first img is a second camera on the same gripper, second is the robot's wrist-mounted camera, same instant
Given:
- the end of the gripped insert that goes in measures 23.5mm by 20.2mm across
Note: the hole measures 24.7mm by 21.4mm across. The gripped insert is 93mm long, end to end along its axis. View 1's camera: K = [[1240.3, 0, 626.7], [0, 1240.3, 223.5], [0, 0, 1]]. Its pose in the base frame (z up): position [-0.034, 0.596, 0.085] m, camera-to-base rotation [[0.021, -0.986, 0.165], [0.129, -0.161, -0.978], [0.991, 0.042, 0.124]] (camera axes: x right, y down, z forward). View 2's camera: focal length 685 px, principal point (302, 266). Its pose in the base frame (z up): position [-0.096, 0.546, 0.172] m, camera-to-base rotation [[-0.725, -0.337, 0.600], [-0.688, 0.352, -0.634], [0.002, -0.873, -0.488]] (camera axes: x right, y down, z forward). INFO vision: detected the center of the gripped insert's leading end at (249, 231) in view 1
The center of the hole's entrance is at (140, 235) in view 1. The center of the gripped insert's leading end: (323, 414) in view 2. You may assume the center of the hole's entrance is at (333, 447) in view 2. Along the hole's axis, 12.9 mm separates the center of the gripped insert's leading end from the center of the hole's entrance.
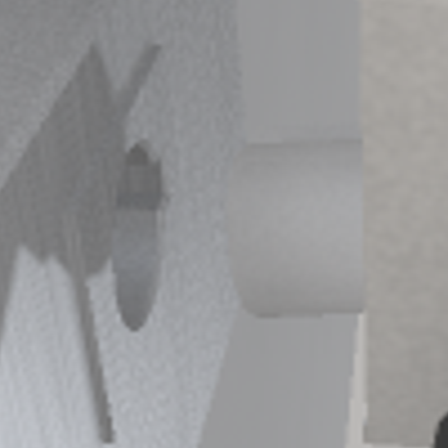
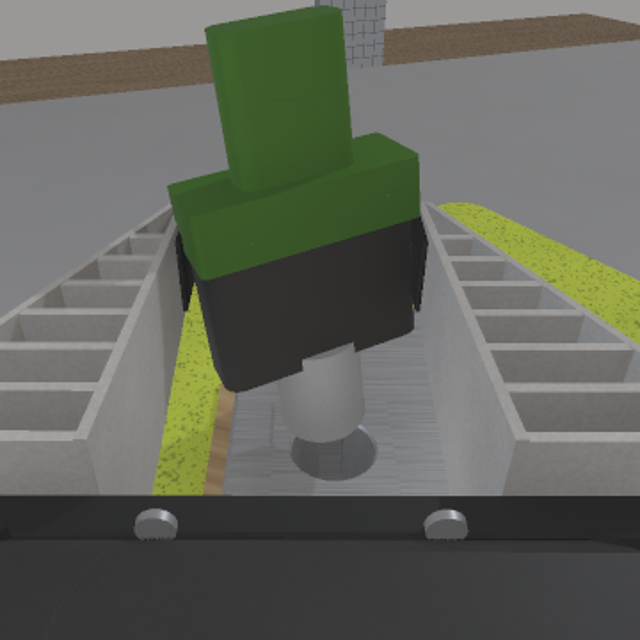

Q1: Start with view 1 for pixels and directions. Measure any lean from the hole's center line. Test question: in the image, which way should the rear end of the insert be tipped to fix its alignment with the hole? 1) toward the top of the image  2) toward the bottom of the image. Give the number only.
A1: 2
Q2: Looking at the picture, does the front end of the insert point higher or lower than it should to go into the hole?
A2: lower
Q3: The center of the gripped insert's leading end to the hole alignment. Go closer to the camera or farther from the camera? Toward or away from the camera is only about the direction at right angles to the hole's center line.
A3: farther
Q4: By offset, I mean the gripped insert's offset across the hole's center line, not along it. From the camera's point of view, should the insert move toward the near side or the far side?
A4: Toward the far side.
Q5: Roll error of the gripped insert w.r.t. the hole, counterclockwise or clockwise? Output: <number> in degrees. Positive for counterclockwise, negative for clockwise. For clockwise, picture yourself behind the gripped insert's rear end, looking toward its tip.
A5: 23
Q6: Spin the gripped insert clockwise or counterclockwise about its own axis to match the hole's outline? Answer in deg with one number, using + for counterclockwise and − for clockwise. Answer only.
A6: -23
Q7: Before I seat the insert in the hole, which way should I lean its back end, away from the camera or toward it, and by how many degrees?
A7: Away from the camera, by 4 degrees.
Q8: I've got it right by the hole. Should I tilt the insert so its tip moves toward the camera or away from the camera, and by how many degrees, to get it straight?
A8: Tip toward the camera, 4°
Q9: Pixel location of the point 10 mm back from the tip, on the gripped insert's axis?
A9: (336, 226)
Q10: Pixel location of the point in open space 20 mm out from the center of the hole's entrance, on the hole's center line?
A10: (314, 241)
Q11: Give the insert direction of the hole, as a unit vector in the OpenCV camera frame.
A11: [-0.99, -0.04, -0.12]
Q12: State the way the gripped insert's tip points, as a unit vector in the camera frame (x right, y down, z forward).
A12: [-1.00, 0.05, -0.06]
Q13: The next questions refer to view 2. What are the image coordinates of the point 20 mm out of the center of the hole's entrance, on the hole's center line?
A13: (335, 386)
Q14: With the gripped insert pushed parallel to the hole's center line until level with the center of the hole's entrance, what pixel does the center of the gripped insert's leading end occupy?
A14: (323, 453)
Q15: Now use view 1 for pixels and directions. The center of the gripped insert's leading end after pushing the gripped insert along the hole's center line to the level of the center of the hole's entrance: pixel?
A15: (133, 226)
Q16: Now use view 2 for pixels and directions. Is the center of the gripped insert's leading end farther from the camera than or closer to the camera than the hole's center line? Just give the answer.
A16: closer
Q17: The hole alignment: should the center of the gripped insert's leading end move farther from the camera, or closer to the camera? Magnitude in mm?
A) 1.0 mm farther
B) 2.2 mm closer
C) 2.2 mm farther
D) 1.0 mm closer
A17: C
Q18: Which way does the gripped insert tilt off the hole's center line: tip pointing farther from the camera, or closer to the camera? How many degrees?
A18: farther, 1 degree
